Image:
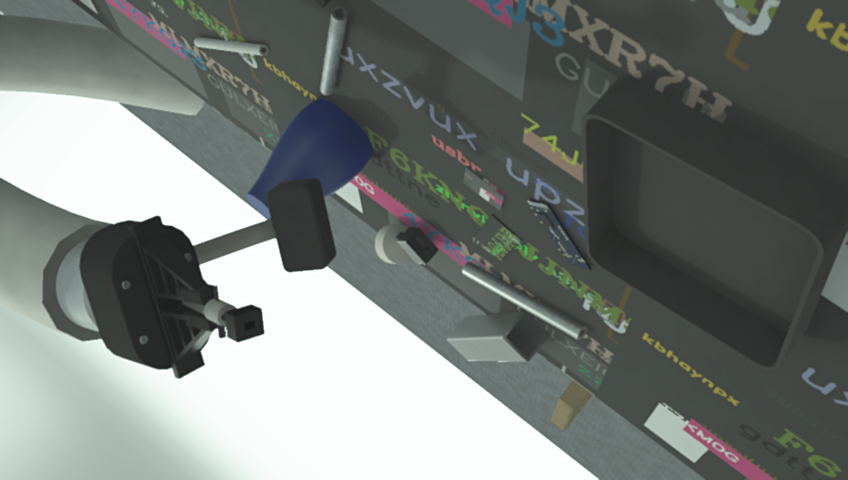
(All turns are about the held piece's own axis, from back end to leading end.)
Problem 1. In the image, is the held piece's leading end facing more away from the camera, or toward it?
Toward
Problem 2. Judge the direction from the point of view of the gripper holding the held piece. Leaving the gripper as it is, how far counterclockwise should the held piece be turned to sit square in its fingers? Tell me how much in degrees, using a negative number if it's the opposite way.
-8
